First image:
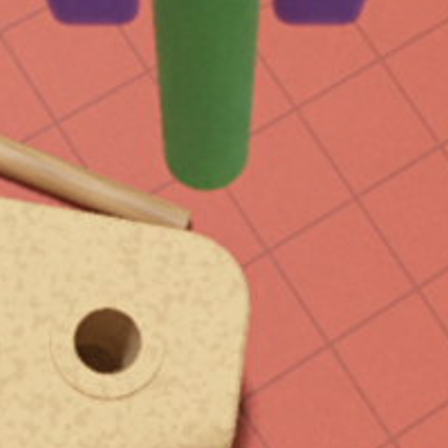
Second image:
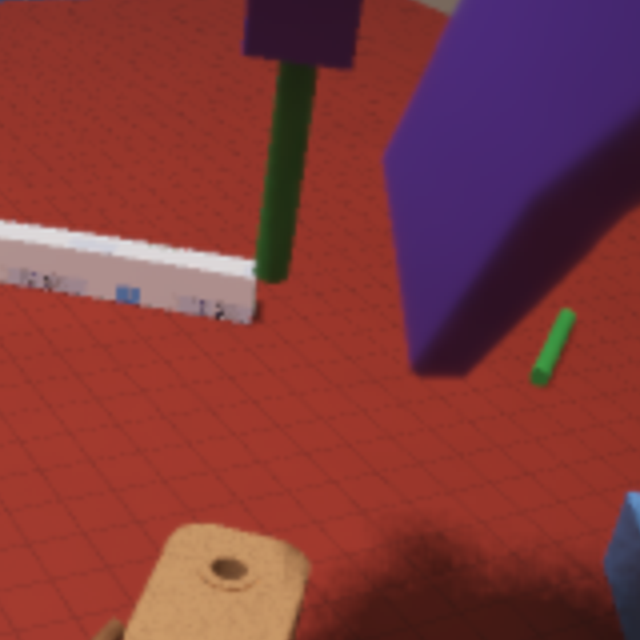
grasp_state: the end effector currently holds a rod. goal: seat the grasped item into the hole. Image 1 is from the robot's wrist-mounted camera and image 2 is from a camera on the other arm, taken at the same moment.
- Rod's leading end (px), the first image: (206, 150)
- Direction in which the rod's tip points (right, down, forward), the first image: [0.00, 0.30, 0.95]
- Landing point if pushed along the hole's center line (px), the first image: (101, 336)
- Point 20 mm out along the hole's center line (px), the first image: (126, 308)

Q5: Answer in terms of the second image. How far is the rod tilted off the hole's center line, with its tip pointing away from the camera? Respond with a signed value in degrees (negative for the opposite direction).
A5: 10

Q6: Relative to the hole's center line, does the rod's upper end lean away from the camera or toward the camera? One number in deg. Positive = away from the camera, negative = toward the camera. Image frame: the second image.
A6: -10
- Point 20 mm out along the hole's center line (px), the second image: (239, 503)
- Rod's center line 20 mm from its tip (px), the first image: (206, 73)
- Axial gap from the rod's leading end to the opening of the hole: 0.082 m
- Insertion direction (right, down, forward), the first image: [-0.17, 0.30, 0.94]

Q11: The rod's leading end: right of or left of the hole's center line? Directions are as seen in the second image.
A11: Left

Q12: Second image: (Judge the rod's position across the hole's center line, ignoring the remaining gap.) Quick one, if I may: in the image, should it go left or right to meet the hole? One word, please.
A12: right

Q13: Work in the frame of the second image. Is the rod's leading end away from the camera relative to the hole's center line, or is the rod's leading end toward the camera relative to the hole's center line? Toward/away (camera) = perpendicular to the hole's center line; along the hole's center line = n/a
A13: Toward
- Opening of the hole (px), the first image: (107, 341)
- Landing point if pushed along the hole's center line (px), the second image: (226, 570)
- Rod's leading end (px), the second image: (270, 273)
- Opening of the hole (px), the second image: (229, 568)

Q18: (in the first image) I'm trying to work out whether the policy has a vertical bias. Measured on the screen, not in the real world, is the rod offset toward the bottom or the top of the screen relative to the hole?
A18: Top
